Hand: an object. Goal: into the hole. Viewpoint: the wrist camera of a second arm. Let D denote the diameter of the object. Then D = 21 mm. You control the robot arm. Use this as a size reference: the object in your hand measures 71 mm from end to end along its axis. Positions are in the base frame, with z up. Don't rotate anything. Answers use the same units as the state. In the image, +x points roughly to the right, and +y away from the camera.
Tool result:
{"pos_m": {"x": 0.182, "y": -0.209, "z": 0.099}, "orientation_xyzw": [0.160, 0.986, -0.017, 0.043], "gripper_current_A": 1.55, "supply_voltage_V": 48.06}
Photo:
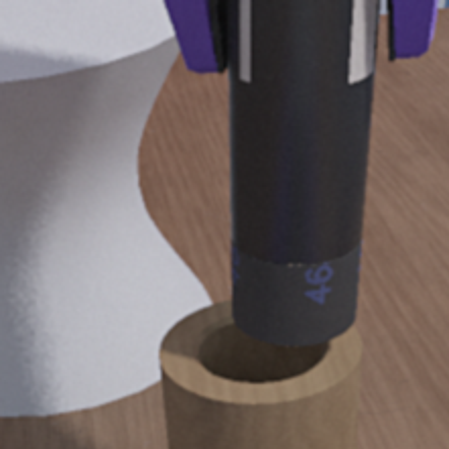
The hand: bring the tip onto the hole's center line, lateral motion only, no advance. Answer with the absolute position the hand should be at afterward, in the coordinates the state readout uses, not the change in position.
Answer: {"x": 0.176, "y": -0.207, "z": 0.099}
